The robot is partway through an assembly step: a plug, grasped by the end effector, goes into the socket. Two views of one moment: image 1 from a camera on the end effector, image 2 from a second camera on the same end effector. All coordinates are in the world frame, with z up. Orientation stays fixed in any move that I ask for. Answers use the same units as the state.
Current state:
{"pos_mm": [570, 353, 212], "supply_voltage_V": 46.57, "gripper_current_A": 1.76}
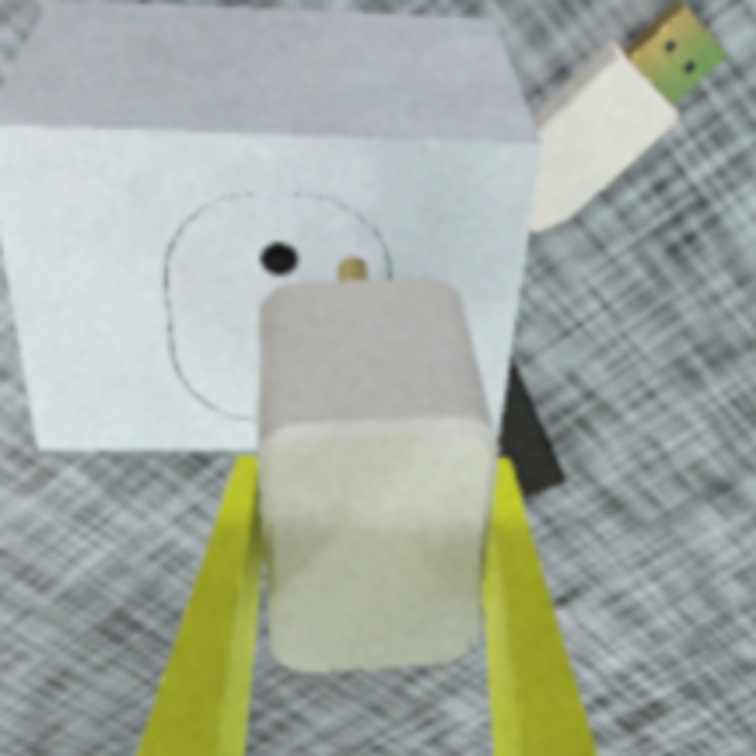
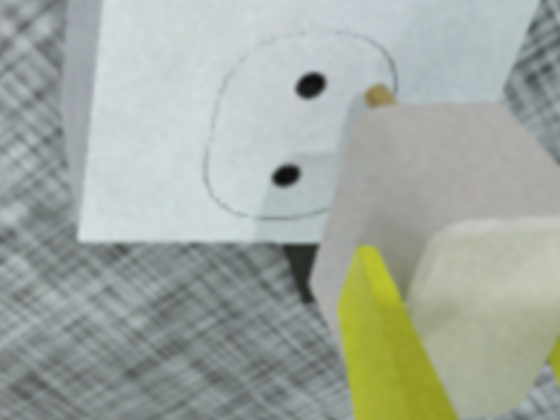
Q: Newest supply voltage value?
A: 46.57 V
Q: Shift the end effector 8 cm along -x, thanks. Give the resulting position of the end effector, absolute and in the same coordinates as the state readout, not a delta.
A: [490, 353, 212]
